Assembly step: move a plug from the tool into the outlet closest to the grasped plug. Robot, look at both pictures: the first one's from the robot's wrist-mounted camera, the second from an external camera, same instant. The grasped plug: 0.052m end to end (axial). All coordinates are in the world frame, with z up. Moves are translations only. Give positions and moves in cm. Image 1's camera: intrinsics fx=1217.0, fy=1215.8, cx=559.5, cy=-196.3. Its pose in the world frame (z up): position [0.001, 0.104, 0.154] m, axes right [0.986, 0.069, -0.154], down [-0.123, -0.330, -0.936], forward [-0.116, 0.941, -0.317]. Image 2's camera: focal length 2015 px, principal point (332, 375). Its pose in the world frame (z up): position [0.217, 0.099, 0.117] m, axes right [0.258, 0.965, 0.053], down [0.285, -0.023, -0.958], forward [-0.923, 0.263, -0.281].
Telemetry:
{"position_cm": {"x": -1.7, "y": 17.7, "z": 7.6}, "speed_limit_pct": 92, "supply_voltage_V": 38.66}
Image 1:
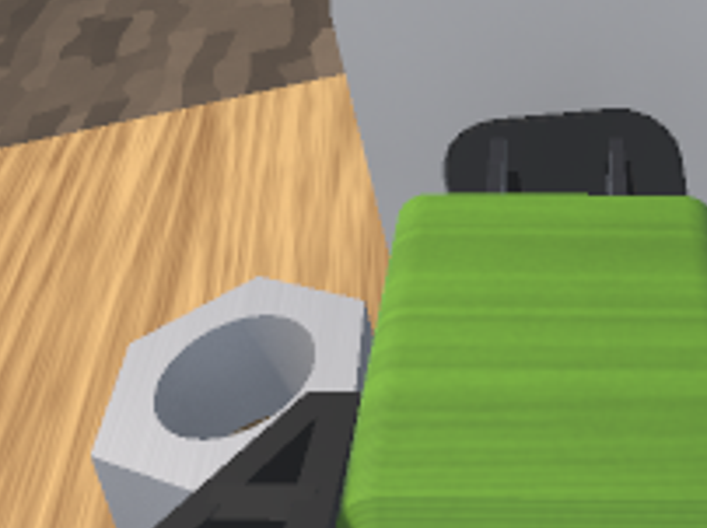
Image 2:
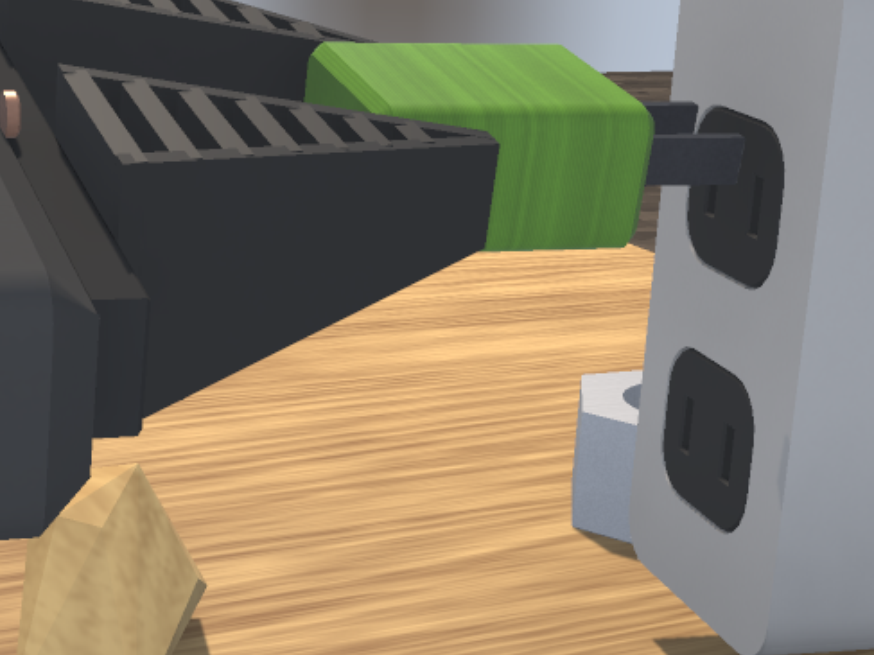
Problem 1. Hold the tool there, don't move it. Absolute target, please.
{"x": -1.7, "y": 17.7, "z": 7.6}
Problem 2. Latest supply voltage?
38.66 V
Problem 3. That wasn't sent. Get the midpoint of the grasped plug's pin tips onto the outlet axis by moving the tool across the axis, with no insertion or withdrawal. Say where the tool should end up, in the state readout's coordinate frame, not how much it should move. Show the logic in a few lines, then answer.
Now at {"x": -1.7, "y": 17.7, "z": 7.6}
Move by {"x": 0.0, "y": 0.0, "z": -0.7}
x: -1.7 + 0.0 = -1.7
y: 17.7 + 0.0 = 17.7
z: 7.6 - 0.7 = 6.9
Answer: {"x": -1.7, "y": 17.7, "z": 6.9}
